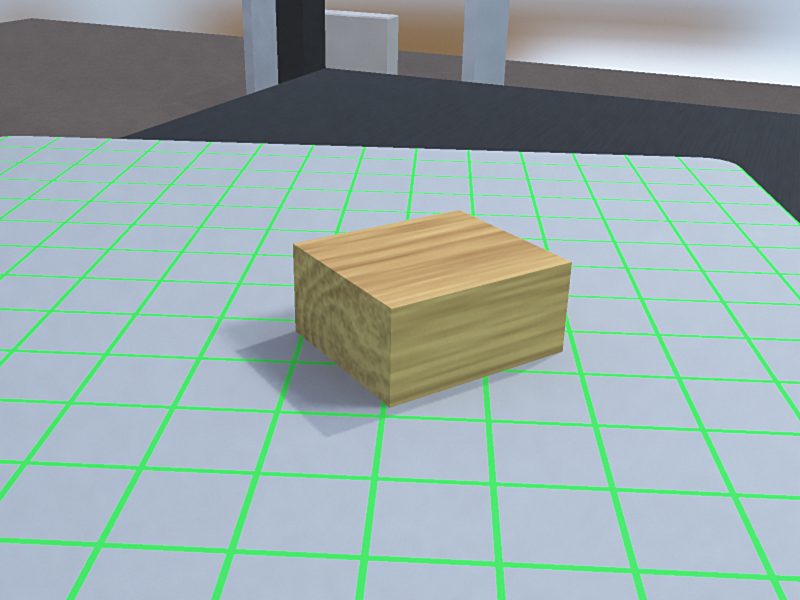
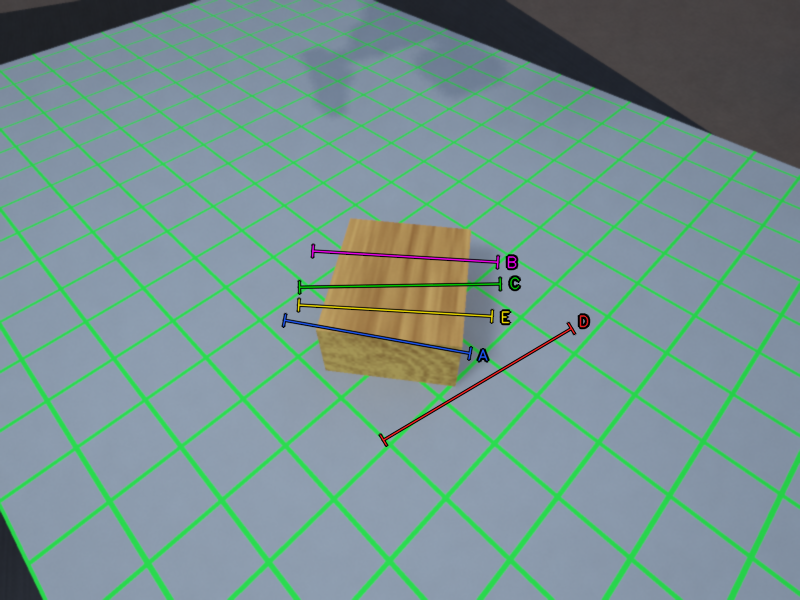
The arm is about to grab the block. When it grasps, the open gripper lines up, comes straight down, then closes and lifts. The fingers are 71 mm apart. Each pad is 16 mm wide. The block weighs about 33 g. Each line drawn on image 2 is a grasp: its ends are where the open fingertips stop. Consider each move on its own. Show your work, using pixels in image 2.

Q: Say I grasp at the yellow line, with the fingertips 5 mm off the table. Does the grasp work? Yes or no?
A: Open fingertips: (298, 305) and (491, 316)
Way in: clear.
The fingers overlap it by 19 mm from their tips.
Width at the pads: 45 mm
Once gripped, the pads press on it head-on.
Weight: about 33 g
Center of mass: (400, 298), 0 mm horizontally from the middle of where it's gripped
The pads can hold that.
Answer: Yes

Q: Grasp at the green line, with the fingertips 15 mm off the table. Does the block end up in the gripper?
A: Open fingertips: (299, 287) and (500, 283)
Way in: clear.
The fingers overlap it by 9 mm from their tips.
Width at the pads: 47 mm
Once gripped, the pads press on it about 10° from head-on.
Weight: about 33 g
Center of mass: (400, 298), 3 mm horizontally from the middle of where it's gripped
The pads can hold that.
Answer: Yes.
